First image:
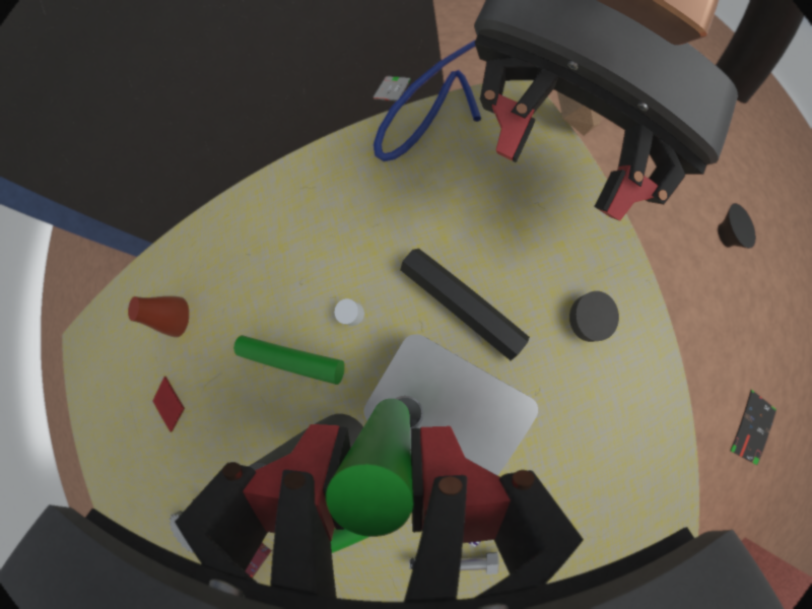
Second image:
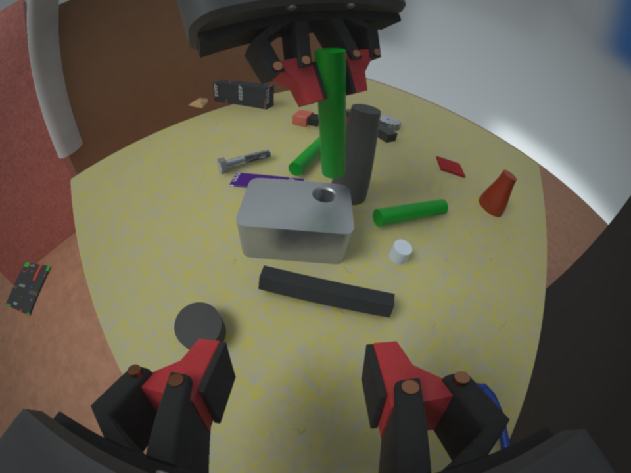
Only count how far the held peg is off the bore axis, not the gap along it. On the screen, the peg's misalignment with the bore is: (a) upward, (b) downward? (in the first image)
(a) upward
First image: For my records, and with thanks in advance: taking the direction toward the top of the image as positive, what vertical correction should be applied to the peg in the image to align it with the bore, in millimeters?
-3.1 mm
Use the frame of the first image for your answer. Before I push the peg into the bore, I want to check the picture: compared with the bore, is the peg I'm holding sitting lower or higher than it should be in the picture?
higher
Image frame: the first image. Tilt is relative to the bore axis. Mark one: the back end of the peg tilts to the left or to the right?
right
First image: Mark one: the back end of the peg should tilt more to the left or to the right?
left
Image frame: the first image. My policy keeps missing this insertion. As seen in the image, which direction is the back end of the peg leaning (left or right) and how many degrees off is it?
Right, 10 degrees
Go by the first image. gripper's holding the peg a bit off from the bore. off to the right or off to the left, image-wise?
to the left
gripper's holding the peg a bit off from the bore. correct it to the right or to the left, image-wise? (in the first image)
to the right
